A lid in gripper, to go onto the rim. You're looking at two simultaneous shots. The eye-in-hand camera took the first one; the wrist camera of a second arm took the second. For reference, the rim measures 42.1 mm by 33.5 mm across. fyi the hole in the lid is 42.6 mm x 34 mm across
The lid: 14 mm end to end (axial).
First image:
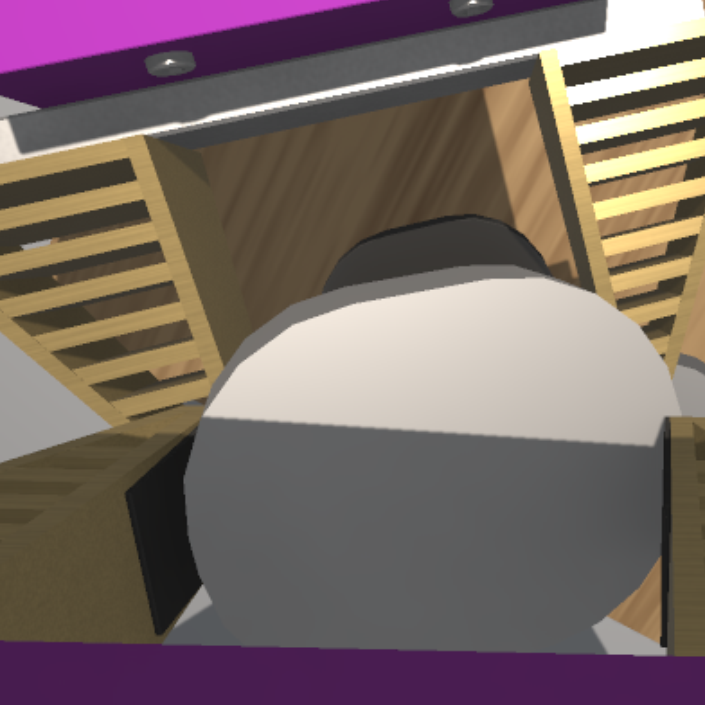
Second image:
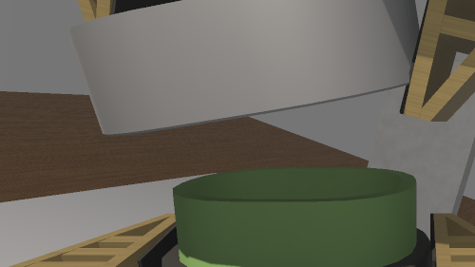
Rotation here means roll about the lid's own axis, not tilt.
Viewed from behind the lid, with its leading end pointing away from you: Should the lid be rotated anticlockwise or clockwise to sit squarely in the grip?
Clockwise
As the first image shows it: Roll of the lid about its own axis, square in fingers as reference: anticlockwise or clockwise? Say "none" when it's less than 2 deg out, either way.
Anticlockwise
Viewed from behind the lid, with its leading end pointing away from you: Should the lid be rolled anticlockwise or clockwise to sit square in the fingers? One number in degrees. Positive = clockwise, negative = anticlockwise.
9
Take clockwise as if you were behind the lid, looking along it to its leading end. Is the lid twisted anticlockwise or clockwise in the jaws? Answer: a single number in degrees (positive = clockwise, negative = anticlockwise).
-9
